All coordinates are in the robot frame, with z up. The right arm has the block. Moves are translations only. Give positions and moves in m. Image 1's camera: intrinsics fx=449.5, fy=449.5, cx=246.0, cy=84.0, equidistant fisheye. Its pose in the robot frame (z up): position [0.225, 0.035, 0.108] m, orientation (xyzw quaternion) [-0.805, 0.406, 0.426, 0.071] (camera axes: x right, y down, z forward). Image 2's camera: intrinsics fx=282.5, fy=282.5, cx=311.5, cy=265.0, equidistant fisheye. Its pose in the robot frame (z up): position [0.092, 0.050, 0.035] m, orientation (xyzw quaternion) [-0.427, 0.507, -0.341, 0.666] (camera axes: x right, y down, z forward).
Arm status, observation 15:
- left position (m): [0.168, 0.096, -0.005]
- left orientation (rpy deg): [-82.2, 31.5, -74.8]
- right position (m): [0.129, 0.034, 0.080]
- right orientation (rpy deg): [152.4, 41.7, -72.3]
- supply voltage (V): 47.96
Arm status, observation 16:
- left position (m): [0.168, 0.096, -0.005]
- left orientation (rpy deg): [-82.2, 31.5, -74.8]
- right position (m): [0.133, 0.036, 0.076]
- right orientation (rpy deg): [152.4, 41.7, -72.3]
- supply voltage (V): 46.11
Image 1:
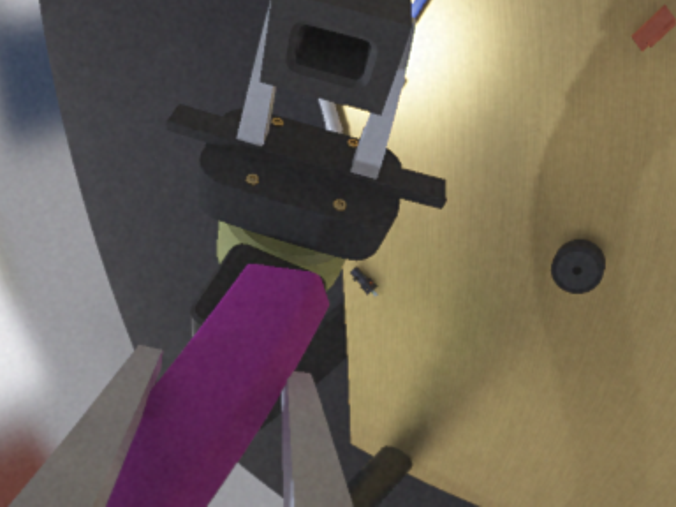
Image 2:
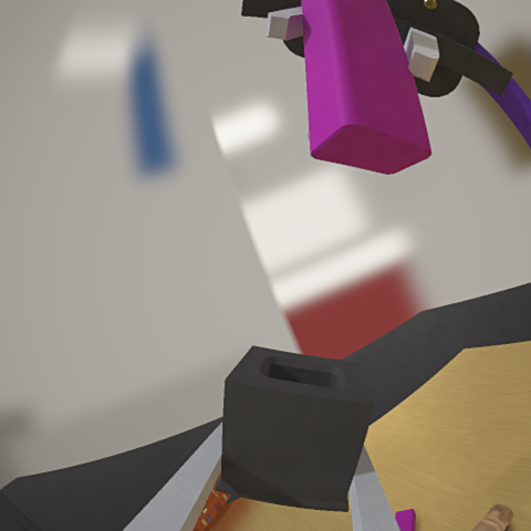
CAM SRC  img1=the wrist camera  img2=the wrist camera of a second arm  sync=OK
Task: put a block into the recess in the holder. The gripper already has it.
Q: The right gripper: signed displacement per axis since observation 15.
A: [0.004, 0.002, -0.004]
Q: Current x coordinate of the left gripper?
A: 0.168
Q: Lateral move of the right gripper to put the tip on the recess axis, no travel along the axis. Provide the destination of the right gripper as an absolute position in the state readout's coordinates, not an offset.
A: [0.161, 0.047, 0.083]
